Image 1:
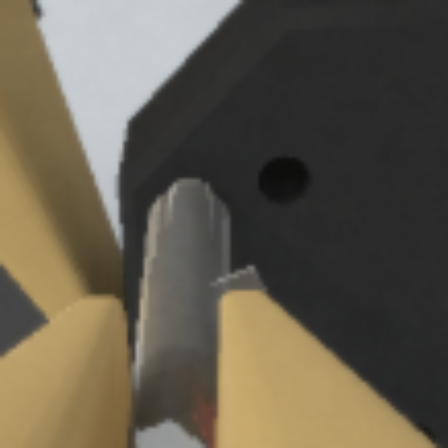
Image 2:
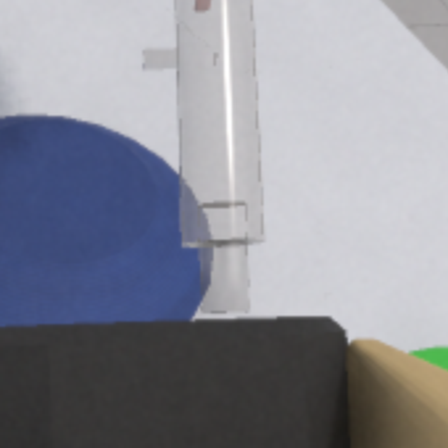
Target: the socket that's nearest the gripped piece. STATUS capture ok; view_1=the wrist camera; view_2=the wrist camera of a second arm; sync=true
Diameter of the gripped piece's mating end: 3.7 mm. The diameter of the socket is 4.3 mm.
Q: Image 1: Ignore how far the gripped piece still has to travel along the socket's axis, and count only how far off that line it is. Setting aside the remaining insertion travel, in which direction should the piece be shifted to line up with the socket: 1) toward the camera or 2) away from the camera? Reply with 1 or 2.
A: 1
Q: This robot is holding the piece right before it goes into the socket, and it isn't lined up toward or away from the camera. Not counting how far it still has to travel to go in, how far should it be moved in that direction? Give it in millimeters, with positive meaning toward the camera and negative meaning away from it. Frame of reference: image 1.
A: +1 mm
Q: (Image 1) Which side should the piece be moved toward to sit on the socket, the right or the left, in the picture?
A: right
